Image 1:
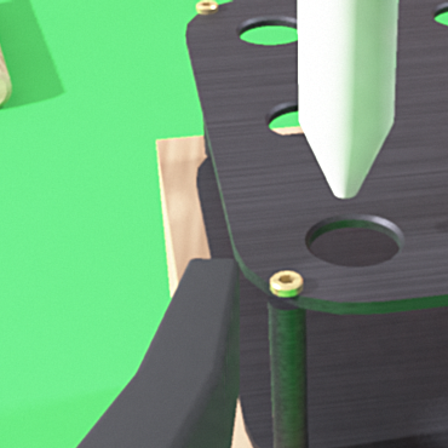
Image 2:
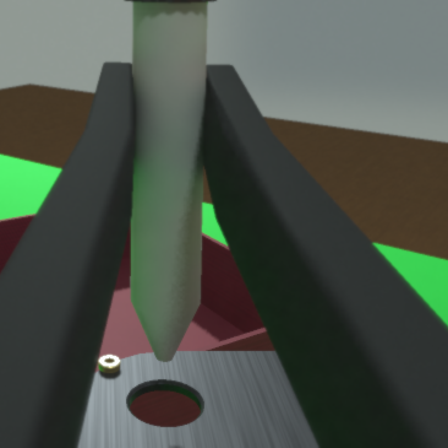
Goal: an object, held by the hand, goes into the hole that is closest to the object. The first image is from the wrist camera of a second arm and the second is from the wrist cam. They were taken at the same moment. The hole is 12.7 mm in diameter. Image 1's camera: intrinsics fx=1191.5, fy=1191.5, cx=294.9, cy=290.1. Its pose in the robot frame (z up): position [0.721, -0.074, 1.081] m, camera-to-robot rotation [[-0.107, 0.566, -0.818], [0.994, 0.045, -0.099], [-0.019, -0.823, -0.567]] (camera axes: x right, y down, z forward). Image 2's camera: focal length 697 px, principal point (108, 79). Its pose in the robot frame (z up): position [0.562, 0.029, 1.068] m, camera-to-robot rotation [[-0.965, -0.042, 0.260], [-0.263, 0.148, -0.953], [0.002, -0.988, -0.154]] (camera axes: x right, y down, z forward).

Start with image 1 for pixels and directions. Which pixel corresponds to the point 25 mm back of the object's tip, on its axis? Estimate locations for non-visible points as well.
(347, 14)
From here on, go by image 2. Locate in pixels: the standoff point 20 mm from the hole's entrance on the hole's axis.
(166, 295)
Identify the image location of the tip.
(164, 357)
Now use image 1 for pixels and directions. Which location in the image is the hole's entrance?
(354, 239)
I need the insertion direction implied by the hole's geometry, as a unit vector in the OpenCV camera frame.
[0.02, 0.82, 0.57]
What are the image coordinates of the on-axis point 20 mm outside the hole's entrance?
(356, 108)
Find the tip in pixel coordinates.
(345, 192)
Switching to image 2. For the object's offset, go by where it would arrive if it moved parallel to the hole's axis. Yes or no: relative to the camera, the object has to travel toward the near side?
Yes
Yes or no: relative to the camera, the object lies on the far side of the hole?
Yes
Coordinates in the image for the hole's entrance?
(165, 402)
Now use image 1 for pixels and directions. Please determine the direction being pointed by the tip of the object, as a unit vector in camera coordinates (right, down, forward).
[0.01, 0.82, 0.57]
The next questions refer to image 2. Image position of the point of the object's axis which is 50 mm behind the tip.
(168, 76)
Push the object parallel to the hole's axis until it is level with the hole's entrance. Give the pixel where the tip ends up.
(163, 397)
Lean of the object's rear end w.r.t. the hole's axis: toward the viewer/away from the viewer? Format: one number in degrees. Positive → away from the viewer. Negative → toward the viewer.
-0.4
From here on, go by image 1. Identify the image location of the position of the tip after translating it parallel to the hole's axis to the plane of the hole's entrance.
(345, 241)
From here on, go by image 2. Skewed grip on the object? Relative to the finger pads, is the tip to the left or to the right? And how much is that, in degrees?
Right, 1.1°
